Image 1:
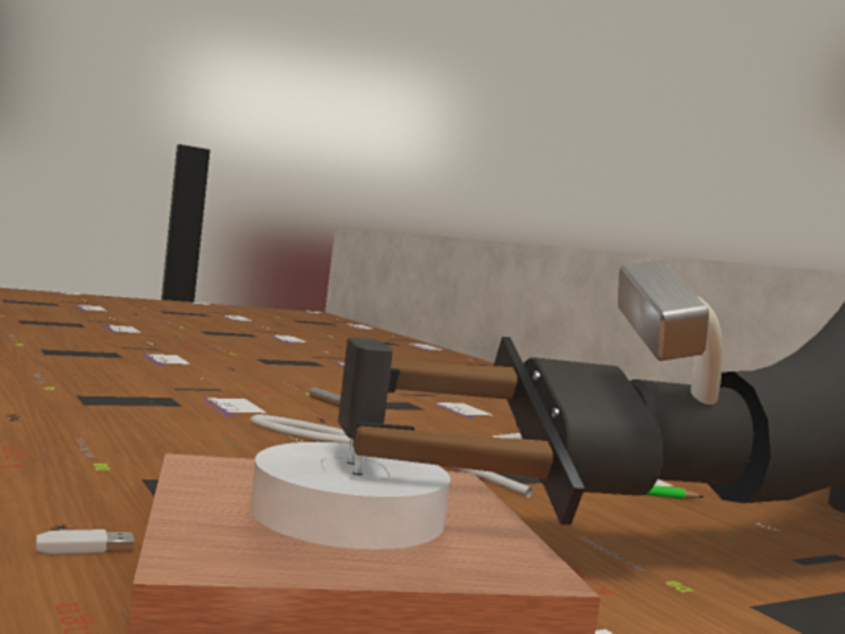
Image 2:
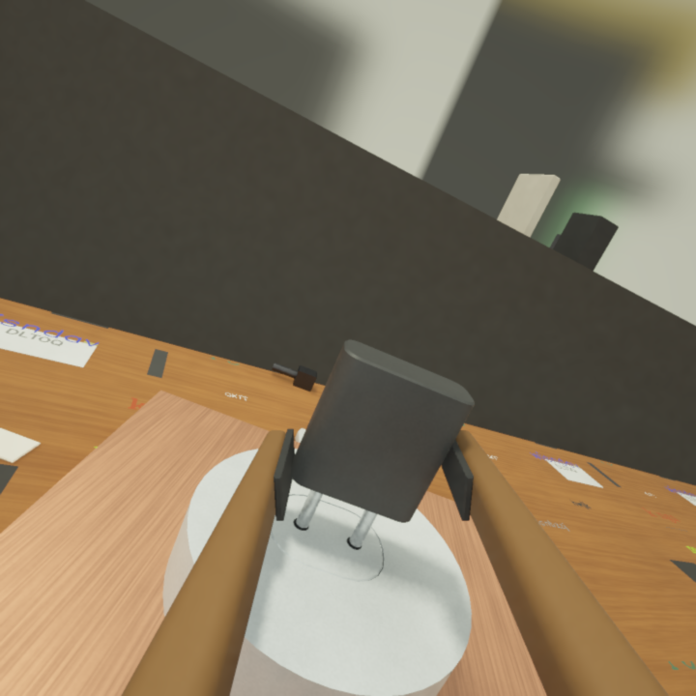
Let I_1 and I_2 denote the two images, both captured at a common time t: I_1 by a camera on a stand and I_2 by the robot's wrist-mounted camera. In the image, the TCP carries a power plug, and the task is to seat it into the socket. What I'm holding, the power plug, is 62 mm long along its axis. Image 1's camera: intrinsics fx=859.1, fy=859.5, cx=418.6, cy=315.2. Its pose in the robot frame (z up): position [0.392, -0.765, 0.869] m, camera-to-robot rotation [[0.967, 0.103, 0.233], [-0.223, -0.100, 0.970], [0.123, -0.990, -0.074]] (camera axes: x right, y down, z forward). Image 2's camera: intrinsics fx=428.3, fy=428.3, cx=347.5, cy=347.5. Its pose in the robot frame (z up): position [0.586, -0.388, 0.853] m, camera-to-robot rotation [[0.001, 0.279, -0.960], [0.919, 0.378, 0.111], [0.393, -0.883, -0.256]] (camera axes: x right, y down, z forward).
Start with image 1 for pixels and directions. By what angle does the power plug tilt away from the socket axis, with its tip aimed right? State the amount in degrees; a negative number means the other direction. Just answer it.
0

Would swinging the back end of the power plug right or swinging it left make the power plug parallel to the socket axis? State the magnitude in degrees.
0 deg

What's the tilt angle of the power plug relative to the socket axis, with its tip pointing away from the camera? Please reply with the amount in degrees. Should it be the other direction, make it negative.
0
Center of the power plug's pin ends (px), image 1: (354, 467)
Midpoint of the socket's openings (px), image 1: (354, 468)
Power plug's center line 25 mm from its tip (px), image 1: (360, 418)
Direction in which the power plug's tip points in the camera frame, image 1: [-0.12, 0.99, 0.07]
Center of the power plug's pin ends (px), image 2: (328, 533)
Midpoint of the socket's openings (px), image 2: (327, 533)
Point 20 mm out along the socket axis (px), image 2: (351, 485)
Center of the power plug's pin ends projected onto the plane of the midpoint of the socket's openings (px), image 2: (328, 534)
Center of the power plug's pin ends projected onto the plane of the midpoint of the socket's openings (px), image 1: (354, 468)
